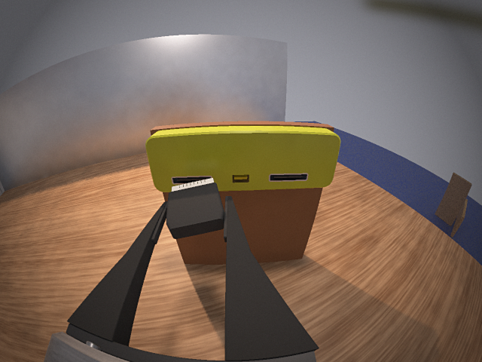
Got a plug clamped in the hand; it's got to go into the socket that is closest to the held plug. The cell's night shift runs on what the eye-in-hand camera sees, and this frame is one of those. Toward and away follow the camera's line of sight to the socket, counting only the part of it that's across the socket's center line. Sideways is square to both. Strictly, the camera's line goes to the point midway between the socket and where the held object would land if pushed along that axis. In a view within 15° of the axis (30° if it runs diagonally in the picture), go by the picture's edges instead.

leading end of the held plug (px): [192, 184]
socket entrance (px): [191, 180]
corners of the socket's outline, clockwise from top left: [172, 177], [210, 176], [211, 182], [173, 183]
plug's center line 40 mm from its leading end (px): [196, 221]
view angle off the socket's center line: 31.0 degrees
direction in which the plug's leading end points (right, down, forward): [-0.25, -0.52, 0.82]
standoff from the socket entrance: 13 mm
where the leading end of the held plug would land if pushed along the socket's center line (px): [195, 176]
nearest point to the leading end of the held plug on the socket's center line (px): [188, 188]

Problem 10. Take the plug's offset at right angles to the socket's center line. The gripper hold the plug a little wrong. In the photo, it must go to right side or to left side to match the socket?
Left side

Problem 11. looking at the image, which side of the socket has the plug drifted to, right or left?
right

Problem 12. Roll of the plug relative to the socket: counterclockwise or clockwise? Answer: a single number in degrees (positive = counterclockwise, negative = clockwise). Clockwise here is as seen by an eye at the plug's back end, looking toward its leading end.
5.2

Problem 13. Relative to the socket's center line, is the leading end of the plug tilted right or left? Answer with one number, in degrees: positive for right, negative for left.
-12.1

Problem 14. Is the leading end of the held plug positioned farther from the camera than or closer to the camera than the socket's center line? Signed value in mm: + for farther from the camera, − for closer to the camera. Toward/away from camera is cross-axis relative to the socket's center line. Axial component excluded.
-4
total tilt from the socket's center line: 12.3 degrees
